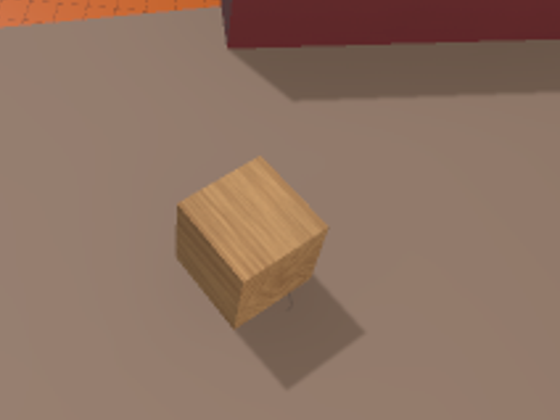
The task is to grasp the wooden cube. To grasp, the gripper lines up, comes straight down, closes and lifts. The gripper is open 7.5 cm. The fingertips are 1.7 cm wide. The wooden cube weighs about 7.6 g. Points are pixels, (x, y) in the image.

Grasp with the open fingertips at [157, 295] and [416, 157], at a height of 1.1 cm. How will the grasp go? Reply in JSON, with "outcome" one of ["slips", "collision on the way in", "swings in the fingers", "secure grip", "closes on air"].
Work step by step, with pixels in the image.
Way in: clear.
The fingers overlap it by 1.3 cm from their tips.
Width at the pads: 2.2 cm
Once gripped, the pads press on it head-on.
Weight: about 7.6 g
Center of mass: [247, 242], 0.1 cm horizontally from the middle of where it's gripped
The pads can hold that.
Answer: {"outcome": "secure grip"}
